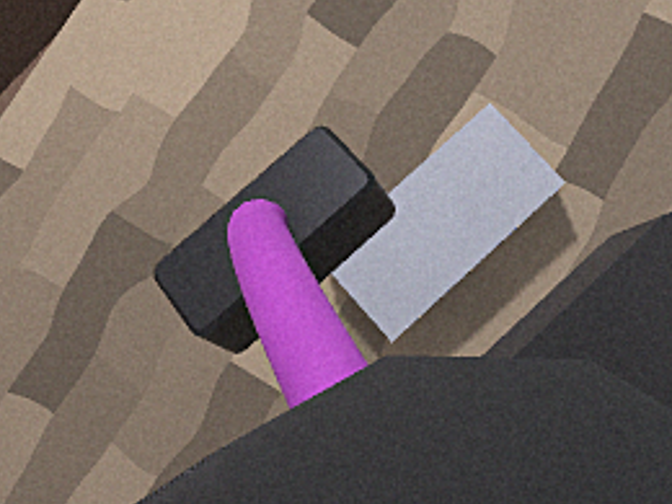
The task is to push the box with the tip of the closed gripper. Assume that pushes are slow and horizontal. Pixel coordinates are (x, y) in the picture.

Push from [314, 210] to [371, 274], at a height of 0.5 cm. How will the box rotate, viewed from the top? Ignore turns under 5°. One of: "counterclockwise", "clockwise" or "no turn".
counterclockwise
